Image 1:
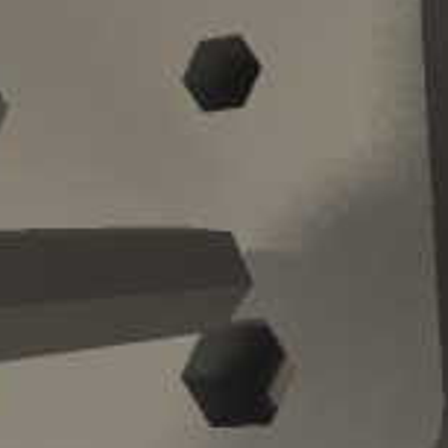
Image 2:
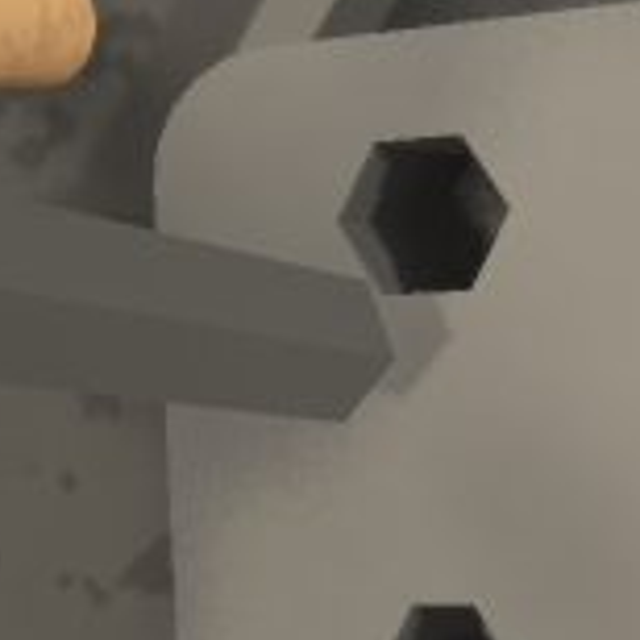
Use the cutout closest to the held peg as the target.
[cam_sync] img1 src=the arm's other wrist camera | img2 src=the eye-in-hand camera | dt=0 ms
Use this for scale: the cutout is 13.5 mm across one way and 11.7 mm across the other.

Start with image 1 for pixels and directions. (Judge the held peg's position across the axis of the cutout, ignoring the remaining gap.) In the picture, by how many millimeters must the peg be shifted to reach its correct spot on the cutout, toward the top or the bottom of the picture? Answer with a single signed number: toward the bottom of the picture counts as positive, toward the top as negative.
+9.8 mm

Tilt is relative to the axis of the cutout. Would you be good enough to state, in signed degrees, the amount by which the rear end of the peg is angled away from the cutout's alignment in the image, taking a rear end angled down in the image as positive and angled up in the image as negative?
+5°

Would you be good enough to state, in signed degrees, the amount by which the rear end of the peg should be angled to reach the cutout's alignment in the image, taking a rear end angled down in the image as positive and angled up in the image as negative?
-5°

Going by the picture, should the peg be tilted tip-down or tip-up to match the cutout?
tip-down

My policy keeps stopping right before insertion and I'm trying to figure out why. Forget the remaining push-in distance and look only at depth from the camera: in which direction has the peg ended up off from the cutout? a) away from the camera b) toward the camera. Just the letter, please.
b

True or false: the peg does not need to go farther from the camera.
False

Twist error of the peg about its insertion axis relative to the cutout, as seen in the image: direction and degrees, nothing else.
clockwise 11°

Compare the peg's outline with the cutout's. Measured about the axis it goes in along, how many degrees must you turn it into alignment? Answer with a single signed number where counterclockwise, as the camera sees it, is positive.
+11 degrees
